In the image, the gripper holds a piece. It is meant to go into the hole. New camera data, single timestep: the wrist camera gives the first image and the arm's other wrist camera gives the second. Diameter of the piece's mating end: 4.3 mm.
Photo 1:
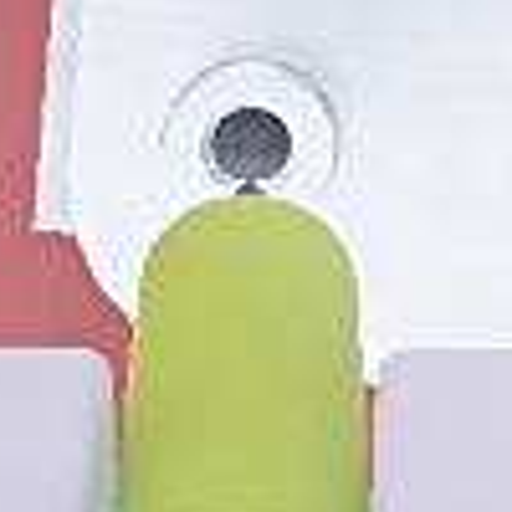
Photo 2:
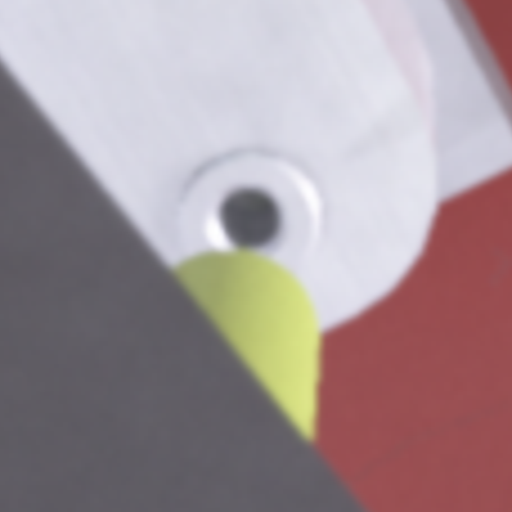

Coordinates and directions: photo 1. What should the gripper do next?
It's lined up and straight, so push it straight in.

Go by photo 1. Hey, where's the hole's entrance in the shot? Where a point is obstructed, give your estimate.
x=251, y=148

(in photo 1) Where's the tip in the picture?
x=250, y=184

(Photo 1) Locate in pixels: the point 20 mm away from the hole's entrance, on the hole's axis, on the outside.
x=248, y=290

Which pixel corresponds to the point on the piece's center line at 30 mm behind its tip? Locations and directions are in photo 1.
x=245, y=424

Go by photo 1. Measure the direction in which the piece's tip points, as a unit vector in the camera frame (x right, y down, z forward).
[-0.04, -0.40, 0.91]

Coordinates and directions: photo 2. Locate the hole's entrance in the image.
x=248, y=222

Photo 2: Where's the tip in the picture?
x=243, y=250

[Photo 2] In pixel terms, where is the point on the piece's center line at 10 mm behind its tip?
x=235, y=301

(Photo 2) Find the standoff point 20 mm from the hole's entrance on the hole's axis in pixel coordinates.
x=232, y=324

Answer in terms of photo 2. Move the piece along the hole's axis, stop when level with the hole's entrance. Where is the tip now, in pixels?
x=247, y=222

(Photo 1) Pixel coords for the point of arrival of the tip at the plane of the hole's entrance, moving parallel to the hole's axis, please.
x=251, y=147
